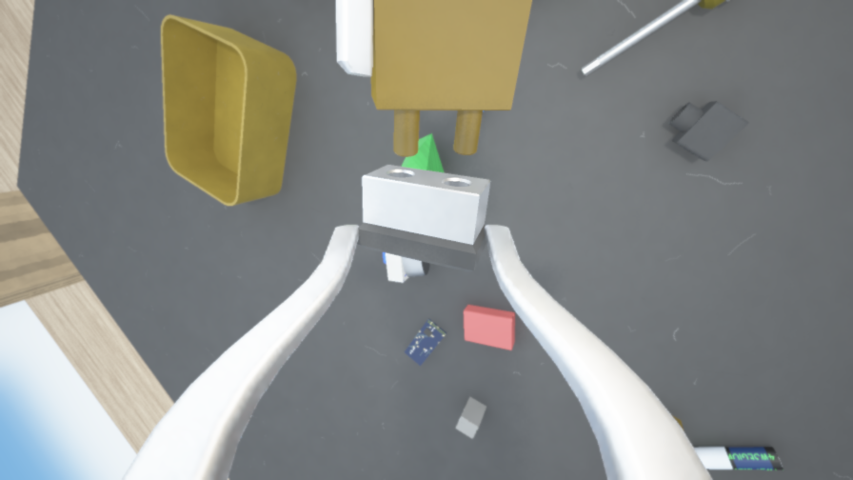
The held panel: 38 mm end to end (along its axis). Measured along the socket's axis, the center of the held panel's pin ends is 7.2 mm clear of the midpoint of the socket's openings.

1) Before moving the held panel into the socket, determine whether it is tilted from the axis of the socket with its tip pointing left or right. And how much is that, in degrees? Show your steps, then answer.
Tip at (435, 152)
30 mm back along its center line: (445, 34)
If it were straight, that would be at (444, 34)
The difference has a component of 0.6 px right
At about 3.98 px/mm, that's 0.6 / 3.98 = 0.2 mm
Its tail end leans asin(0.2 / 30) = 0° that way
Answer: 0°
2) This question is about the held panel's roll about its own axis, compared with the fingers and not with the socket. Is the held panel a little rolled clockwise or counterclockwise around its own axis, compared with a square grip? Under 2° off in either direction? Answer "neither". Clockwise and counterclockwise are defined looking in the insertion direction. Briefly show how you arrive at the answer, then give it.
Across its tip, its midline runs from (394, 153) to (475, 151)
Square in the fingers, that would run from (400, 159) to (467, 146)
So it's rolled about 22° clockwise
Answer: clockwise
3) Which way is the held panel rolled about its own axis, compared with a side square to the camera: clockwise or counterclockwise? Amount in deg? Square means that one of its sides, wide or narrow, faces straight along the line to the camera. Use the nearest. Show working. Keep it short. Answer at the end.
Across its tip, its midline runs from (394, 153) to (475, 151)
Square to the camera, that would run from (394, 149) to (477, 155)
So it's rolled about 16° counterclockwise
Answer: counterclockwise, 16°
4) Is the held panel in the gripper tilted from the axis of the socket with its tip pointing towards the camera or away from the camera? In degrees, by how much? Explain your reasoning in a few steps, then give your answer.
If it were straight, the held panel would be seen about 79° from end-on
It's seen about 70° from end-on
Its tail end leans 79 - 70 = 9° towards the camera, so its tip points away from the camera
Answer: away, 9°
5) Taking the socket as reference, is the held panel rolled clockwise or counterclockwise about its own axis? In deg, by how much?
counterclockwise, 33°
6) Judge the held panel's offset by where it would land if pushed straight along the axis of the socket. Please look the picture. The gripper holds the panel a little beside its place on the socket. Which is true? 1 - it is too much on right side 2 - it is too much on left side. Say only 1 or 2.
1
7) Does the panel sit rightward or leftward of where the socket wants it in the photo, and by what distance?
Rightward, 1.8 mm
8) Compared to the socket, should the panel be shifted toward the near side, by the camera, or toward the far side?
Toward the near side, 1.9 mm.
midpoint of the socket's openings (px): (428, 177)
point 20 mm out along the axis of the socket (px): (432, 106)
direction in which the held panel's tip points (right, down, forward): [-0.06, 0.82, 0.57]
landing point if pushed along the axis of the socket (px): (434, 176)
